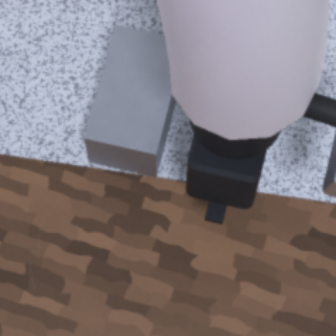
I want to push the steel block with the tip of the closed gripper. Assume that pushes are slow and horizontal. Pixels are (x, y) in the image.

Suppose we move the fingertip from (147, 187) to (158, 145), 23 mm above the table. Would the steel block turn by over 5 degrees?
Yes
